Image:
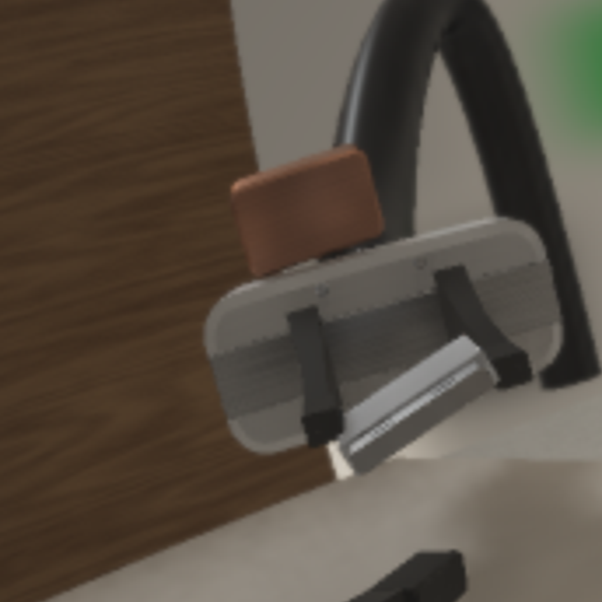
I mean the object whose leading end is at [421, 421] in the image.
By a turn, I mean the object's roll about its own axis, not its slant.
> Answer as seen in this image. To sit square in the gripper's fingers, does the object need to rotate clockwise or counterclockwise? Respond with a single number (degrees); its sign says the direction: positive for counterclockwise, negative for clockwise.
-17
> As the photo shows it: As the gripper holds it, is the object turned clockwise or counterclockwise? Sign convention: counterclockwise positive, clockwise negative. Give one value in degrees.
17
